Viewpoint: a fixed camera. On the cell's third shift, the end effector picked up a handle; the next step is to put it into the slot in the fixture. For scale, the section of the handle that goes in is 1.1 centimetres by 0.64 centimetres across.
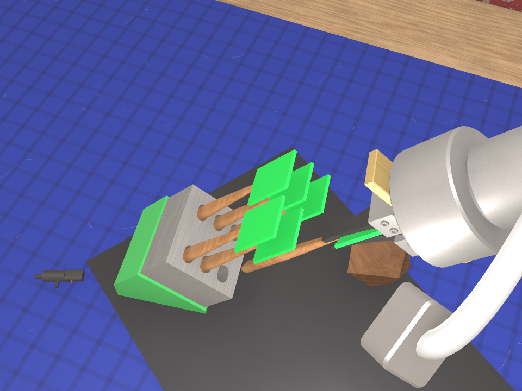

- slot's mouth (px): (222, 273)
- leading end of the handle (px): (244, 267)
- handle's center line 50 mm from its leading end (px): (292, 251)
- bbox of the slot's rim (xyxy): [217, 265, 228, 282]
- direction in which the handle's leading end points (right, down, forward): [-0.66, 0.30, 0.69]
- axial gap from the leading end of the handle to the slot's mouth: 26 mm
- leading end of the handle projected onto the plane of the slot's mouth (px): (223, 275)

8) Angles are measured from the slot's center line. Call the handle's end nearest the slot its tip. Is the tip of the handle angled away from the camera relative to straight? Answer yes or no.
no

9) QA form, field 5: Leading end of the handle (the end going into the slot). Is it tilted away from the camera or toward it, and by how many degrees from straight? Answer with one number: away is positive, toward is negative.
-2°

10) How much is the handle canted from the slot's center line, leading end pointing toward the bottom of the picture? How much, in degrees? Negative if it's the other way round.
-1

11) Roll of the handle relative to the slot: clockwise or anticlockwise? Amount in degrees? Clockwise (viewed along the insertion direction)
clockwise, 27°

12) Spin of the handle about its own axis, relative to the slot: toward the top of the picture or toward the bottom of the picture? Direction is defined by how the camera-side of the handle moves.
up

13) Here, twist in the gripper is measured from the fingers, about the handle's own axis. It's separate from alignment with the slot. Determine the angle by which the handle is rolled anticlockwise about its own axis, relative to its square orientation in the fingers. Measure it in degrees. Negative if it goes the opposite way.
-27
